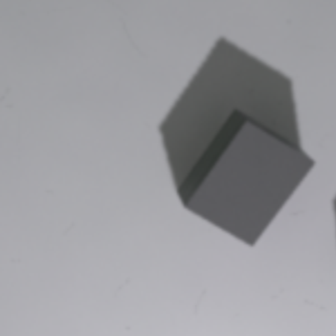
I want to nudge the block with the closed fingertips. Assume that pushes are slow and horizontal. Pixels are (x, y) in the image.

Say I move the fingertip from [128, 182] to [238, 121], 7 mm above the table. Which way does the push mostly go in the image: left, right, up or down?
right

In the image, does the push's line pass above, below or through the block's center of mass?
Above it

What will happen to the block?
It slides, and turns clockwise by about 15° (seen from above).
